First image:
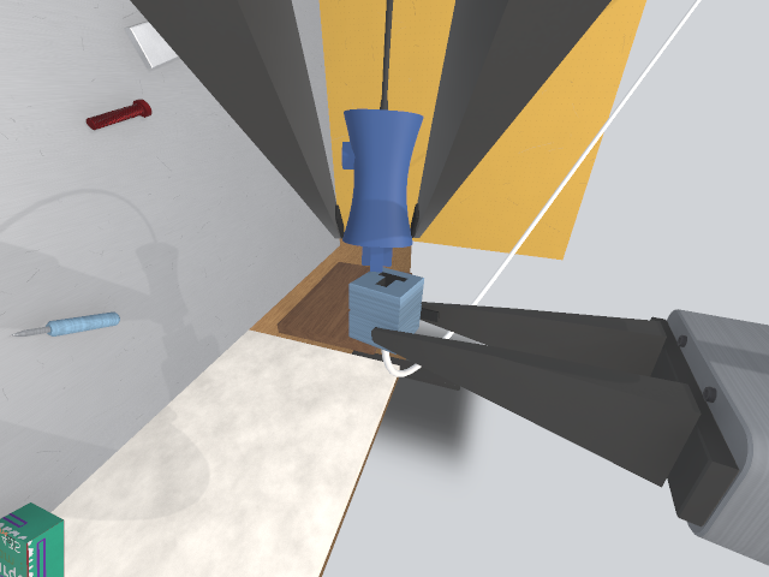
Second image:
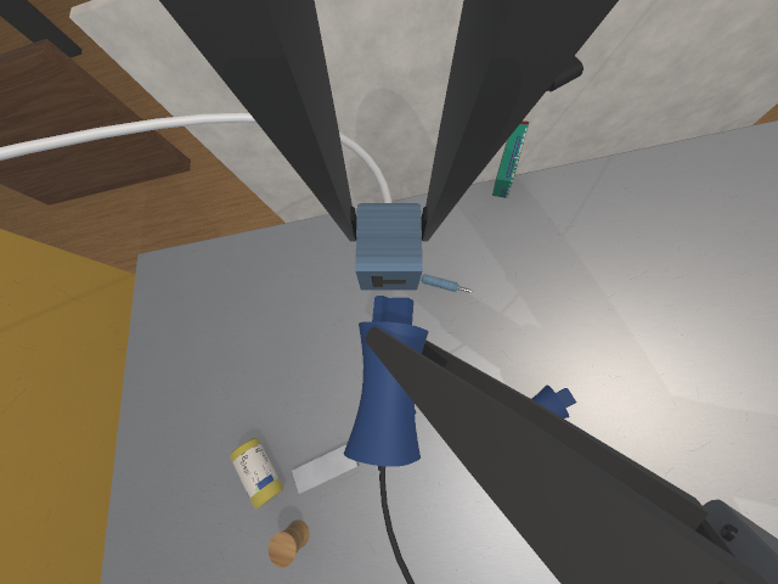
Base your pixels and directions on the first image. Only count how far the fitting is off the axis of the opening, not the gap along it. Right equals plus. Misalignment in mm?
-6.3 mm

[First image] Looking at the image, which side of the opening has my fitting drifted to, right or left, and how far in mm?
Left, 6.3 mm

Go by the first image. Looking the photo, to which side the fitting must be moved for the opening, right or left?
Right

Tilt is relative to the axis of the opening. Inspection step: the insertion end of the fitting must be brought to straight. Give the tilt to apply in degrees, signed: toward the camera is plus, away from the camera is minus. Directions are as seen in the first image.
-6°

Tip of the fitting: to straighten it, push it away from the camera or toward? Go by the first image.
Away

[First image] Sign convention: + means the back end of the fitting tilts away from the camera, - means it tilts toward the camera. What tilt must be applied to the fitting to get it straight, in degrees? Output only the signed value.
-6
